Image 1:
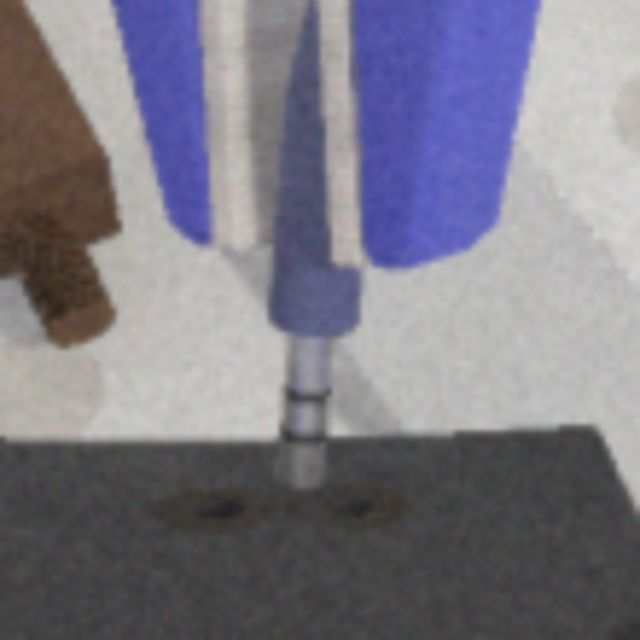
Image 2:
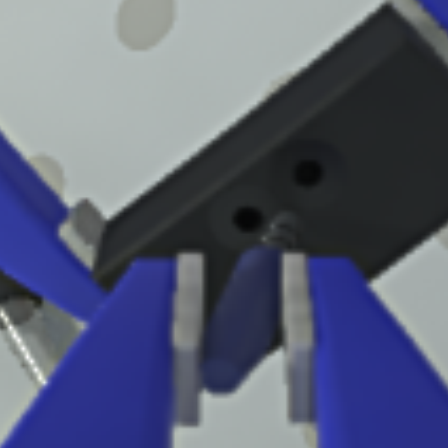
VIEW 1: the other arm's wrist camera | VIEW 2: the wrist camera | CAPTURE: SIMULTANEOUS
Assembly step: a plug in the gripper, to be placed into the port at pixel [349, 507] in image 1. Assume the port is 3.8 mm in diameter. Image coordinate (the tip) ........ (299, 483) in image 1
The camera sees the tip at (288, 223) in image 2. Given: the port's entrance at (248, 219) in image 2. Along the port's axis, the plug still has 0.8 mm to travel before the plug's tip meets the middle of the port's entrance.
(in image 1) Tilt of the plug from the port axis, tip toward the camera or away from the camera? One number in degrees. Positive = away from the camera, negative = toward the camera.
8
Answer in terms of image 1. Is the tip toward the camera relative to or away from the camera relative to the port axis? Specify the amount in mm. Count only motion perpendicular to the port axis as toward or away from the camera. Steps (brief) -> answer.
Image 1: tip at (299, 483), port at (349, 507)
Image 2: tip at (288, 223), port at (248, 219)
Let g be the gap along the axis, d the offset away from image 1's camera, and s the offset to the right in image 1
s ≈ -3.7 mm
In image 1 it looks 1.9 mm out along the axis: 0.93 g + 0.37 d = 1.9
In image 2 it looks 4.9 mm across the axis (right is positive): 0.72 d - 0.69 s = 4.9
Solving: g = 0.7 mm, d = 3.3 mm
=> away, 3.3 mm
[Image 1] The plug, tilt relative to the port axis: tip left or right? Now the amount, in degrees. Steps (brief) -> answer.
Tip at (299, 483)
20 mm back along its center line: (319, 245)
If it were straight, that would be at (293, 233)
The difference has a component of 26.0 px right
At about 13.78 px/mm, that's 26.0 / 13.78 = 1.9 mm
Its back end leans asin(1.9 / 20) = 5° that way, so its tip points left
=> left, 5°
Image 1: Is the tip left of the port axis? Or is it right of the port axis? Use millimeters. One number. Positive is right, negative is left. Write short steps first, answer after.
Tip at (299, 483), port at (349, 507)
Gap along the axis ≈ 0.8 mm
Pushed straight in, it lands at (299, 493)
Its miss has a component of 50.1 px left
Scale that way ≈ 13.53 px/mm
Offset = 50.1 / 13.53 = 3.7 mm
=> -3.7
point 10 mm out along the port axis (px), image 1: (347, 383)
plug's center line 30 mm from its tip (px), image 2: (237, 337)
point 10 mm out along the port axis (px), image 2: (244, 256)
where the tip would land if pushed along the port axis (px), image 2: (289, 220)
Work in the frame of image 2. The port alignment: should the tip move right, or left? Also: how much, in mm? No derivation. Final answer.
left, 4.9 mm
